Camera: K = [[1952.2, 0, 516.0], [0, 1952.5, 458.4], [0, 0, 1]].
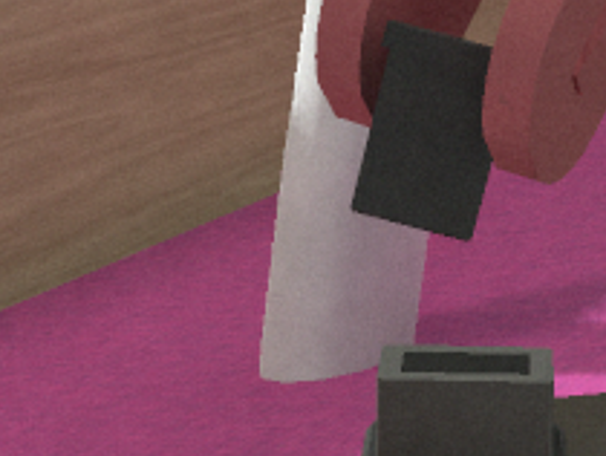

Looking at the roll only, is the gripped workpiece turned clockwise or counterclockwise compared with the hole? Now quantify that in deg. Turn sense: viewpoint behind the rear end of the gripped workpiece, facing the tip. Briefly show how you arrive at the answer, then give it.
Across its tip, its midline runs from (350, 207) to (470, 238)
Matched to the hole, that would run from (350, 207) to (470, 239)
So it's rolled about 1° counterclockwise
Final answer: Counterclockwise, 1°
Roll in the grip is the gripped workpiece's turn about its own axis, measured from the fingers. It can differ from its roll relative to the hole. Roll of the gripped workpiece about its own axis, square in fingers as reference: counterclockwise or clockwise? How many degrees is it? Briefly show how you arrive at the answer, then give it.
Across its tip, its midline runs from (350, 207) to (470, 238)
Square in the fingers, that would run from (356, 205) to (465, 241)
So it's rolled about 23° counterclockwise
Final answer: Counterclockwise, 23°
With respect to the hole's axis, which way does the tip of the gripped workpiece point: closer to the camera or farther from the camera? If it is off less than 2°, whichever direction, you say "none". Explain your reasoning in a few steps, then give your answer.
If it were straight, the gripped workpiece would be seen about 76° from end-on
It's seen about 82° from end-on
Its rear end leans 82 - 76 = 6° farther from the camera, so its tip points closer to the camera
Final answer: Closer
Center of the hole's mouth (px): (466, 362)
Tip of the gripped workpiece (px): (410, 223)
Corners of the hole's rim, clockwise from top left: (403, 351), (530, 354), (531, 374), (400, 372)
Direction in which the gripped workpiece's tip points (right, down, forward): [-0.26, 0.93, 0.24]
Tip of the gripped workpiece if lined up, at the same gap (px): (468, 220)
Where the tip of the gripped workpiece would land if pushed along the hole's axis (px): (410, 365)
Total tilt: 15°
